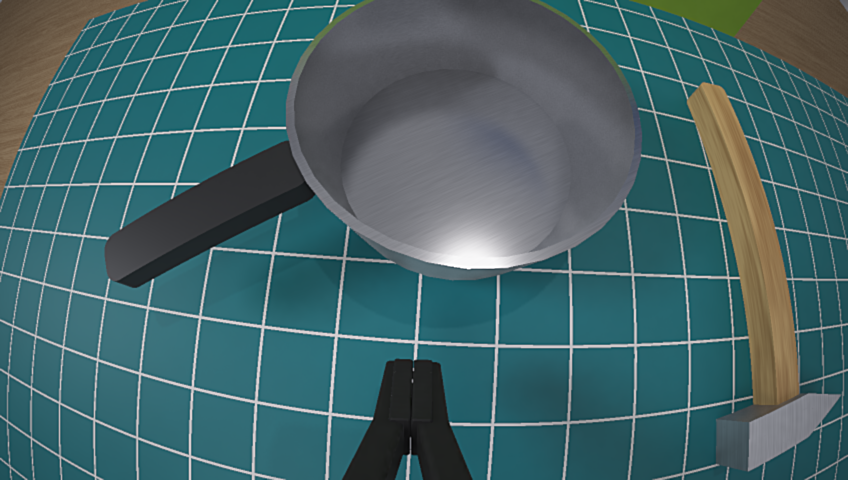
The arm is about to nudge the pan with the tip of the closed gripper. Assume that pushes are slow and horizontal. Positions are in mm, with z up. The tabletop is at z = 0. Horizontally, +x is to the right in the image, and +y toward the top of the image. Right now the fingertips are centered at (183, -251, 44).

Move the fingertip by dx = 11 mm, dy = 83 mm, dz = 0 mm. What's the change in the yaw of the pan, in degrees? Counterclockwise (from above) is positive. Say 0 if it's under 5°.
0

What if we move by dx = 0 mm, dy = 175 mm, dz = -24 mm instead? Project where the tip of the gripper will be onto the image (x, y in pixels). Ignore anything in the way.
(416, 48)

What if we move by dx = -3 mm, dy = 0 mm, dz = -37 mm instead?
(407, 375)

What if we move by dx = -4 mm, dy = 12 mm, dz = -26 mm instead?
(404, 347)

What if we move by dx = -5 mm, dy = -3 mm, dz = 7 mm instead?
(396, 388)

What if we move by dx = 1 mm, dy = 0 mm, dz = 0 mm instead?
(416, 379)

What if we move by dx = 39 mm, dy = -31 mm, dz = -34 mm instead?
(502, 441)
